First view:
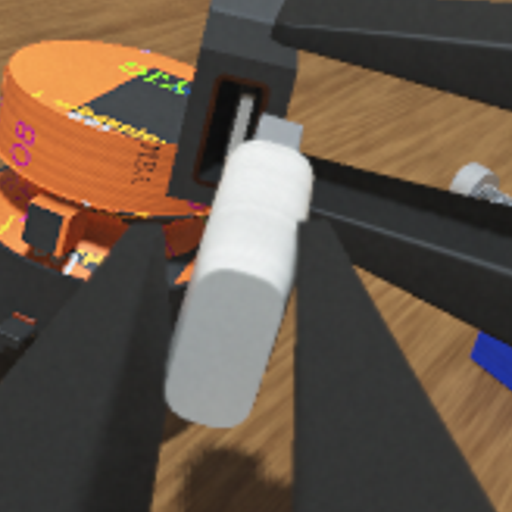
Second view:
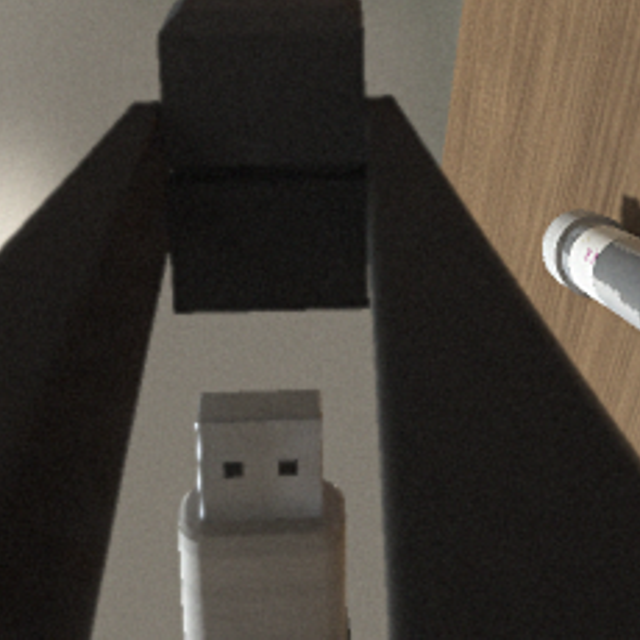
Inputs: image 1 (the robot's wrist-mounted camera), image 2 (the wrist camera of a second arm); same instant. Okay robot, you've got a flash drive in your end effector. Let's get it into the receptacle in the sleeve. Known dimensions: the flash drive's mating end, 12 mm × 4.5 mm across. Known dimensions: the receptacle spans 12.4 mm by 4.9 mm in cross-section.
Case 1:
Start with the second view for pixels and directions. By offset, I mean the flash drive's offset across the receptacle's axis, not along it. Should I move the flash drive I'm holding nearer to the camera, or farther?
I should move it farther.
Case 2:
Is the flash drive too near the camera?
Yes
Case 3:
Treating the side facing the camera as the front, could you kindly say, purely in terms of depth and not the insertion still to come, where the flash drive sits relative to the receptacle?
In front of it
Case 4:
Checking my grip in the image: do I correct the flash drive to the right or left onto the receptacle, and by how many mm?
Right, 2 mm
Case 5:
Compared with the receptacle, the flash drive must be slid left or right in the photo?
Right
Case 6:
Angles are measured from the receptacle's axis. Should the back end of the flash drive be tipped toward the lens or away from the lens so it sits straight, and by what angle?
Toward the lens, 4.1°
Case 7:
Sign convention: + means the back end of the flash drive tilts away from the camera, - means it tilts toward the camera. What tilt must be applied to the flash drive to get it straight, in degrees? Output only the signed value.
-4.1
